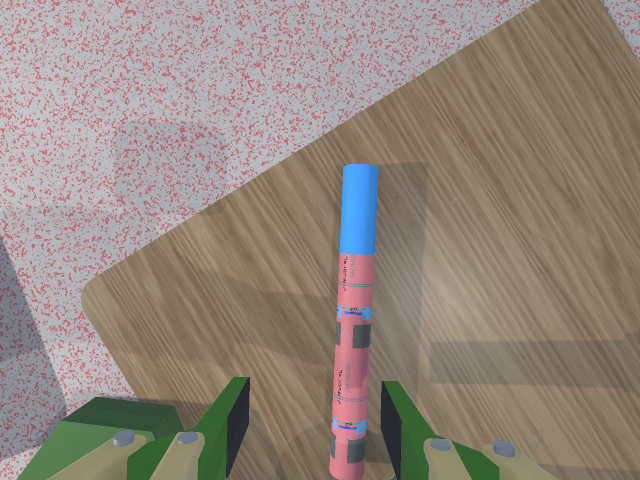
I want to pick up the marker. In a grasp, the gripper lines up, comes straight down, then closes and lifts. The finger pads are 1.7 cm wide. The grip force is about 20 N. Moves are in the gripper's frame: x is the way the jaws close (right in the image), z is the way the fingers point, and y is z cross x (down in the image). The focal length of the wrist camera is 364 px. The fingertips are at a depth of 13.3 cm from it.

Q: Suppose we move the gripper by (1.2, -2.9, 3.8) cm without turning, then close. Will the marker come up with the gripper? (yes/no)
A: yes

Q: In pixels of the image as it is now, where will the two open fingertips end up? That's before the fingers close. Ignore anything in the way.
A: (291, 304) and (393, 307)

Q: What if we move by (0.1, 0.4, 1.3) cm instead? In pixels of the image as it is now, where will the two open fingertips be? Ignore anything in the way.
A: (257, 396) and (377, 400)

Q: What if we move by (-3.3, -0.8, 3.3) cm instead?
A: (191, 348) and (296, 351)

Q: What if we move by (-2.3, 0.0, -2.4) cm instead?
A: (157, 433) and (318, 437)

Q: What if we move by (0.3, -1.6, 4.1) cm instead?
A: (272, 329) and (372, 331)

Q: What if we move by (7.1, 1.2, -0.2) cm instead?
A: (443, 441) and (576, 445)

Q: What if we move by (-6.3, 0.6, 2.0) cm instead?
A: (108, 390) and (222, 393)

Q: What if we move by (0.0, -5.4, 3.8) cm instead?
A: (268, 250) and (370, 252)

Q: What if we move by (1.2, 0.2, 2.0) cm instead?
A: (286, 384) and (401, 387)
